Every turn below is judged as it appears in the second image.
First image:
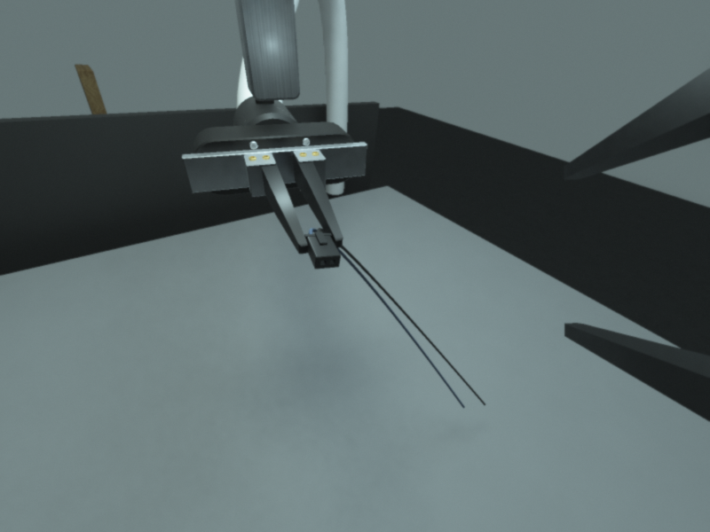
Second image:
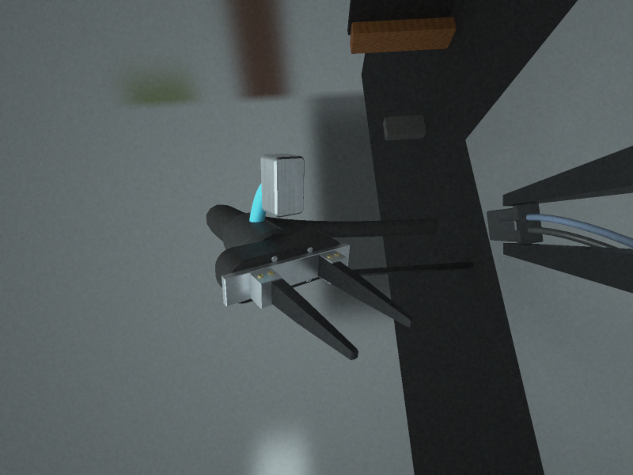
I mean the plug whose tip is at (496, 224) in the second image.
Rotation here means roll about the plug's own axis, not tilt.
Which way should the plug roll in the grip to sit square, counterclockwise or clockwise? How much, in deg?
clockwise, 7 degrees
